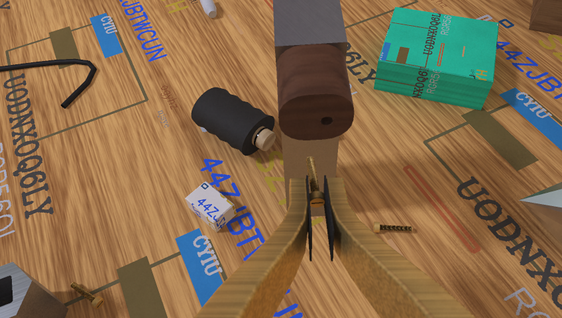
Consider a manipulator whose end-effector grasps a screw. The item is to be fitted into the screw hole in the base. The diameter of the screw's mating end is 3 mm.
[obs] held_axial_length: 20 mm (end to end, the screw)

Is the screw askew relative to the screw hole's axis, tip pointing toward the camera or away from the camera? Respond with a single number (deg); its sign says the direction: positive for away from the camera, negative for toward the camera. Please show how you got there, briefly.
If it were straight, the screw would be seen about 54° from end-on
It's seen about 48° from end-on
Its tail end leans 54 - 48 = 6° toward the camera, so its tip points away from the camera
So: +6
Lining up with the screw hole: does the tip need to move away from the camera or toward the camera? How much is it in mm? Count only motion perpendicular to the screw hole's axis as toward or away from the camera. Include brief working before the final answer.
Tip at [309, 158], screw hole at [326, 121]
Gap along the axis ≈ 2.4 mm
Pushed straight in, it lands at [309, 153]
Its miss has a component of 30.2 px away from the camera
Scale that way ≈ 1.8 px/mm
Offset = 30.2 / 1.8 = 16.8 mm
So: toward, 16.8 mm
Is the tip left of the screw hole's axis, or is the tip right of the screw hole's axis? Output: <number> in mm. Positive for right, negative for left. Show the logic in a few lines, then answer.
Tip at [309, 158], screw hole at [326, 121]
Gap along the axis ≈ 2.4 mm
Pushed straight in, it lands at [309, 153]
Its miss has a component of 20.6 px left
Scale that way ≈ 2.88 px/mm
Offset = 20.6 / 2.88 = 7.2 mm
So: -7.2
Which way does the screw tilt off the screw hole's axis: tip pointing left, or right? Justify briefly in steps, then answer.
Tip at [309, 158]
10 mm back along its center line: [313, 180]
If it were straight, that would be at [312, 182]
The difference has a component of 1.6 px right
At about 2.89 px/mm, that's 1.6 / 2.89 = 0.6 mm
Its tail end leans asin(0.6 / 10) = 3° that way, so its tip points left
So: left
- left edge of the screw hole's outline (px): [320, 122]
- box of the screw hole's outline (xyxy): [320, 117, 332, 125]
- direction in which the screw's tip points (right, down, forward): [-0.08, -0.74, 0.67]
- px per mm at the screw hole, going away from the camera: 2.0
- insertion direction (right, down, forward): [-0.03, -0.80, 0.60]
